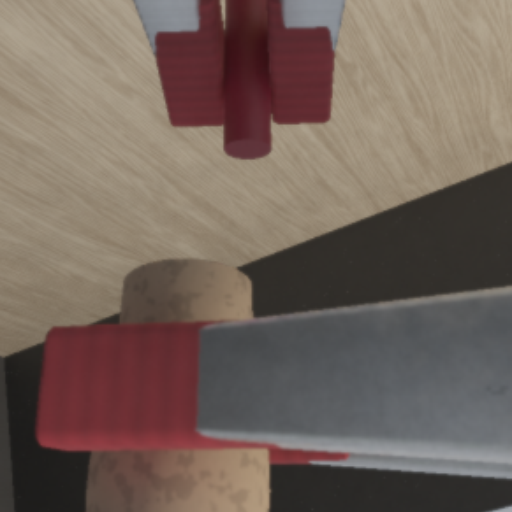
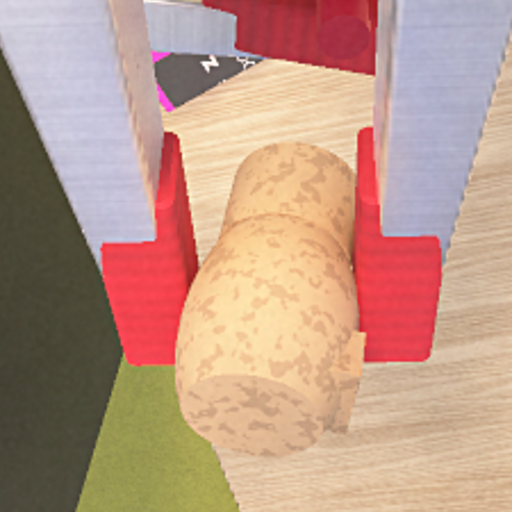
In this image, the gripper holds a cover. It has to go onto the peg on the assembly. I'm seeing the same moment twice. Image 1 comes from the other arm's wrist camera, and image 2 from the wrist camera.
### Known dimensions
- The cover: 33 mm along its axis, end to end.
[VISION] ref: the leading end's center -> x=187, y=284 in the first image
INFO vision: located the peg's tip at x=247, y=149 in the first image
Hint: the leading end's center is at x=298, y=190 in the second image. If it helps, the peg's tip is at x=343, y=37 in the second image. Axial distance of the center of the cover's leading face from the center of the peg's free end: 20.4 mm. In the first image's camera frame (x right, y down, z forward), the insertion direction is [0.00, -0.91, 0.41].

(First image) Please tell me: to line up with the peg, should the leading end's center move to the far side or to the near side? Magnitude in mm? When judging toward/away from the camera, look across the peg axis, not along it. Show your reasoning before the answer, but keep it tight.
The first image: leading end at x=187, y=284, peg at x=247, y=149
The second image: leading end at x=298, y=190, peg at x=343, y=37
Let g be the gap along the axis, d the offset away from the first image's camera, and s the offset to the right in the first image
s ≈ -7.6 mm
In the first image it looks 16.5 mm out along the axis: 0.91 g + 0.42 d + 0.02 s = 16.5
In the second image it looks -6.3 mm across the axis (right is positive): 0.97 d + 0.25 s = -6.3
Solving: g = 20.4 mm, d = -4.5 mm
So: far side, 4.5 mm
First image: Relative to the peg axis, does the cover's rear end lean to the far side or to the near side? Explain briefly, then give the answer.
If it were straight, the cover would be seen about 75° from end-on
It's seen about 67° from end-on
Its rear end leans 75 - 67 = 8° to the near side, so its leading end points to the far side
So: near side
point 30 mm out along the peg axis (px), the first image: x=248, y=370
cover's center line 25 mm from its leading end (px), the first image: x=178, y=504
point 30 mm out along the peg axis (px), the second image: x=350, y=208
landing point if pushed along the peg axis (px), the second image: x=298, y=80
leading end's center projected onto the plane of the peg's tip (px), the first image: x=192, y=135
